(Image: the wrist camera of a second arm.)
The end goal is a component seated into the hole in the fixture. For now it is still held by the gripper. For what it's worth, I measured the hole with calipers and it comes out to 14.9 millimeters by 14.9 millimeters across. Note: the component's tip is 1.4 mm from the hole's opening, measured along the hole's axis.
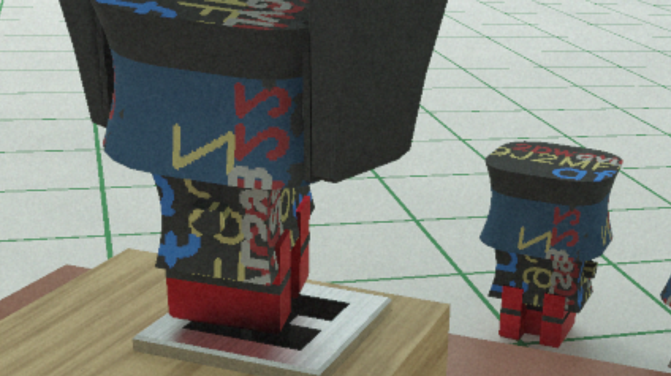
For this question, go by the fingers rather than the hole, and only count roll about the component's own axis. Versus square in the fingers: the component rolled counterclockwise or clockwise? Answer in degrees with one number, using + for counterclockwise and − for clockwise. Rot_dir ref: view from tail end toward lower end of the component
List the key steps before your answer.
Across its lower end, its midline runs from (191, 291) to (292, 307)
Square in the fingers, that would run from (201, 281) to (283, 316)
So it's rolled about 23° counterclockwise
Answer: 23
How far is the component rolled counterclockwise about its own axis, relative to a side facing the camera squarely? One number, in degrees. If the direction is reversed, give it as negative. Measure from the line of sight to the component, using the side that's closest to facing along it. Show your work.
Across its lower end, its midline runs from (191, 291) to (292, 307)
Square to the camera, that would run from (188, 299) to (294, 298)
So it's rolled about 18° clockwise
Answer: -18
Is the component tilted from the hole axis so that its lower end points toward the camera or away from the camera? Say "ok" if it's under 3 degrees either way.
Away
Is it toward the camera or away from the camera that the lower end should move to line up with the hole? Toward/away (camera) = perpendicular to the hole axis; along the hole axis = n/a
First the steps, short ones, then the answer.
Lower end at (241, 299), hole at (269, 315)
Gap along the axis ≈ 1.4 mm
Pushed straight in, it lands at (242, 309)
Its miss has a component of 6.0 px away from the camera
Scale that way ≈ 3.36 px/mm
Offset = 6.0 / 3.36 = 1.8 mm
Answer: Toward
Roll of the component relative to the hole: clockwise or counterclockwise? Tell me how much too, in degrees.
Counterclockwise, 10 degrees
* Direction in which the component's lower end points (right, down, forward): [-0.09, 0.80, 0.59]
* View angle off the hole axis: 66 degrees
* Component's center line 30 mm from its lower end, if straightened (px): (231, 38)
